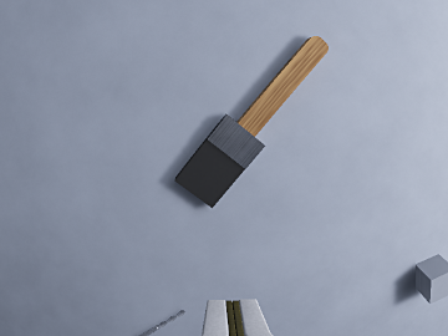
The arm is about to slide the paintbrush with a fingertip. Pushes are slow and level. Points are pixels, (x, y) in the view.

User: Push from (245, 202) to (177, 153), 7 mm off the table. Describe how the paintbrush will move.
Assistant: It slides, and turns clockwise by about 35° (seen from above).
